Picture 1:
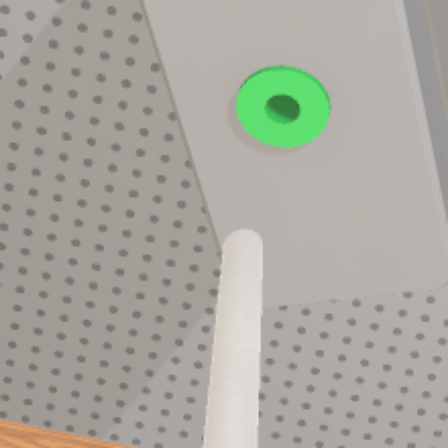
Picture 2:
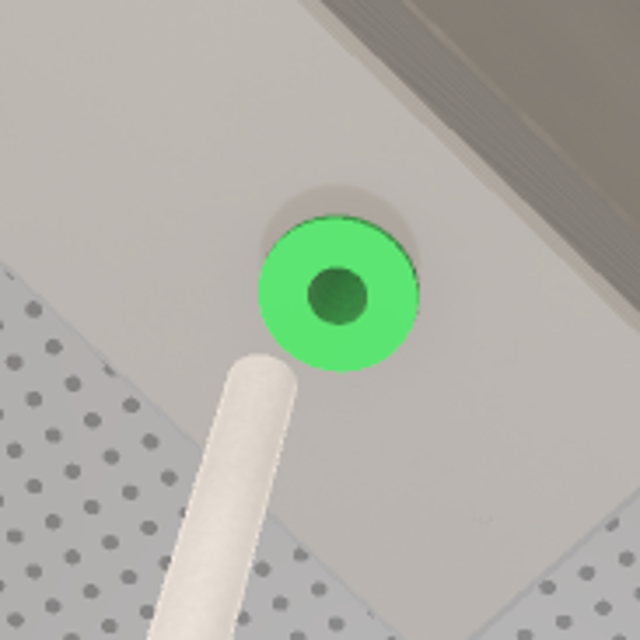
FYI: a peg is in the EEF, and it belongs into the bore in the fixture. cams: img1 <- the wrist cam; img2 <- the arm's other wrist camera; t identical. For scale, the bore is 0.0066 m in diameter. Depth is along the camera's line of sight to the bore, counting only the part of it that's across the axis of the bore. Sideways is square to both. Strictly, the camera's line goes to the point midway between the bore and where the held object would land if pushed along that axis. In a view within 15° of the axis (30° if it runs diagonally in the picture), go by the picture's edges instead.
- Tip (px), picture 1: [243, 247]
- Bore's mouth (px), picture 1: [282, 109]
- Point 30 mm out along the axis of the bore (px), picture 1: [250, 219]
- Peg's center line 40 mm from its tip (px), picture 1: [233, 403]
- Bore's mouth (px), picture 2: [337, 296]
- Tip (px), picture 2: [262, 381]
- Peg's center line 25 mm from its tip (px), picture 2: [201, 595]
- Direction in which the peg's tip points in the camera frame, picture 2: [0.08, -0.48, 0.87]
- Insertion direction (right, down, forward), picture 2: [0.08, -0.20, 0.98]
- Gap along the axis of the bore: 32 mm
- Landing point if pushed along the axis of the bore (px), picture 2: [322, 259]
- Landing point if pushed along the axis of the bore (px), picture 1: [278, 127]
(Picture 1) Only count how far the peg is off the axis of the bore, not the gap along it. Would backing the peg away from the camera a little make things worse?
Yes
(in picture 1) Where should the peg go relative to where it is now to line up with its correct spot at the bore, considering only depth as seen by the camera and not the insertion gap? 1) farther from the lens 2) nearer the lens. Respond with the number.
2
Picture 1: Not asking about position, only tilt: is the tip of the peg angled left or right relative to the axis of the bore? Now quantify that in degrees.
Left, 6.1°
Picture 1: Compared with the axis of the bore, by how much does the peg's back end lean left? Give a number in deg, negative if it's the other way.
-6.1
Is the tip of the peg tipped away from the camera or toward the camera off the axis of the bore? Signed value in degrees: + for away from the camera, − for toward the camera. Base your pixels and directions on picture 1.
+16.4
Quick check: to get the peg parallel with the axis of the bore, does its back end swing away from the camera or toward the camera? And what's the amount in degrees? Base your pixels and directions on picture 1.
Away, 16.4°
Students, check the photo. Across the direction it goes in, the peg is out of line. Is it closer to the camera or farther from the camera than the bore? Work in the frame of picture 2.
Closer
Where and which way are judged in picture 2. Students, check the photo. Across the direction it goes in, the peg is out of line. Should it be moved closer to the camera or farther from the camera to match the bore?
Farther
